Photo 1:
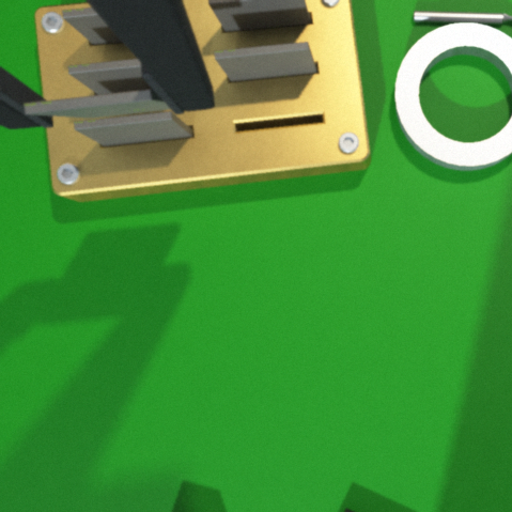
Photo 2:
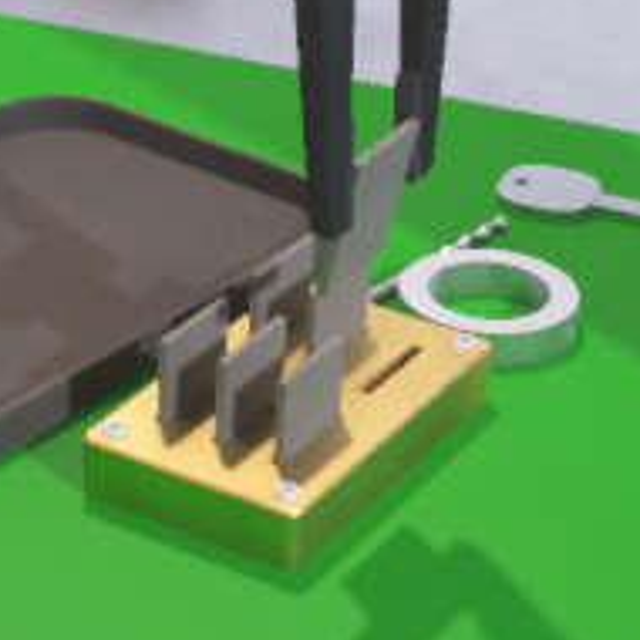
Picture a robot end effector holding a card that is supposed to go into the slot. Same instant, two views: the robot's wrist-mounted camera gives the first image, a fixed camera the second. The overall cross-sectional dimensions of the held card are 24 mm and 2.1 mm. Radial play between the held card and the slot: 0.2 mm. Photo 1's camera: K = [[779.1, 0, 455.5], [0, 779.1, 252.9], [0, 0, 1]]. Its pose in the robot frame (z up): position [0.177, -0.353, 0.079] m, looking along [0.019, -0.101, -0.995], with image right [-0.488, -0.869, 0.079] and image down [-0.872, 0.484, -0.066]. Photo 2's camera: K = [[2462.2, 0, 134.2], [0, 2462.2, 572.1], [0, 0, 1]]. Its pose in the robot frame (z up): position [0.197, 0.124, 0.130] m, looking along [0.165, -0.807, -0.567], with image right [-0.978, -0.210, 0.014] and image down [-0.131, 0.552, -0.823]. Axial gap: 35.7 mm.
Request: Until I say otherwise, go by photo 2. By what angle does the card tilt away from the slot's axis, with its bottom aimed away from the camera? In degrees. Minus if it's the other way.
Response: 8
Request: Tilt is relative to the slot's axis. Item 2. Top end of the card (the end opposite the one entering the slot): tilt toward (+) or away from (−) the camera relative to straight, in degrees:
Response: 8°
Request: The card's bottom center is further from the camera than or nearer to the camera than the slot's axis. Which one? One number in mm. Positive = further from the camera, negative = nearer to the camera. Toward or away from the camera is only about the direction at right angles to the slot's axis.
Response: -24
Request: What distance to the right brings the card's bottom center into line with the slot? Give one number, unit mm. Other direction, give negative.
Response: 10
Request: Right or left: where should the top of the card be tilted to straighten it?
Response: left
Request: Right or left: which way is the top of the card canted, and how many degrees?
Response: Right, 10 degrees
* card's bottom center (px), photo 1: x=142, y=107
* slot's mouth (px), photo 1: x=279, y=122
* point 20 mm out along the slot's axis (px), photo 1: x=267, y=104
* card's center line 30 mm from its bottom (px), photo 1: x=91, y=102
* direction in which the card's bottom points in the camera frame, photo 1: [-0.07, -0.15, 0.99]
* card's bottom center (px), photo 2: x=349, y=272
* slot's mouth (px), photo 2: x=391, y=368
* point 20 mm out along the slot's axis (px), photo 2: x=398, y=287
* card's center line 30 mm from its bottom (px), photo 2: x=384, y=149
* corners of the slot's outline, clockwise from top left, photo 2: x=358, y=389, x=413, y=344, x=423, y=347, x=369, y=393
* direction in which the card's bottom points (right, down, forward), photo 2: [-0.17, 0.72, 0.68]
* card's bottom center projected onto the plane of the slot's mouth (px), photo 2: x=339, y=421
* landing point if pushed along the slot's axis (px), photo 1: x=183, y=140
